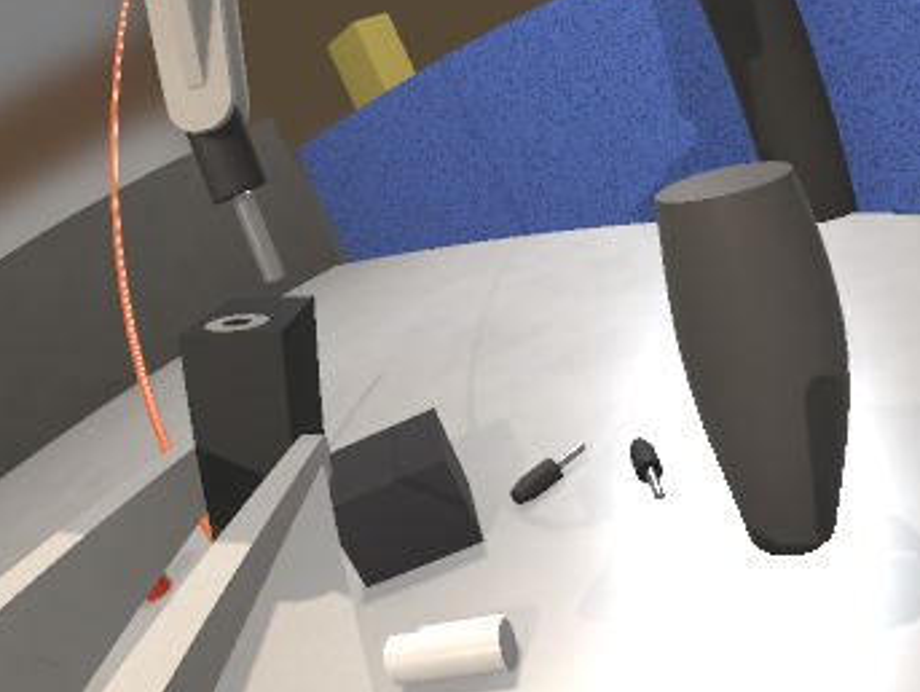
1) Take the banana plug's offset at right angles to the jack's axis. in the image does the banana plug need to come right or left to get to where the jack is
left
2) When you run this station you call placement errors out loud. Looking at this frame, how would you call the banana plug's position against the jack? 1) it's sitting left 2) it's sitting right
2
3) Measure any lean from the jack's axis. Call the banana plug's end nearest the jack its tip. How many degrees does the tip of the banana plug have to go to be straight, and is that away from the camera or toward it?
7°, away from the camera
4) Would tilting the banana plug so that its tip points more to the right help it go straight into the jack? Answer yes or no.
no
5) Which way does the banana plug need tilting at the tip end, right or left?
Left
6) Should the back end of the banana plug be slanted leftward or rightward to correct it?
It should be slanted rightward.
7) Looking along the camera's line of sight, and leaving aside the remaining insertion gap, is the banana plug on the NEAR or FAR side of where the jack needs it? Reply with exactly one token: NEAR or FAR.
FAR
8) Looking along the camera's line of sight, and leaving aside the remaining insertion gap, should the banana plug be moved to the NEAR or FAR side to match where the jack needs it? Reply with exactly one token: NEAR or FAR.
NEAR
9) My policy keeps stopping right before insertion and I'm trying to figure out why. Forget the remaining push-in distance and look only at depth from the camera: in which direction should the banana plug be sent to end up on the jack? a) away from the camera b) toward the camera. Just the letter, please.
b
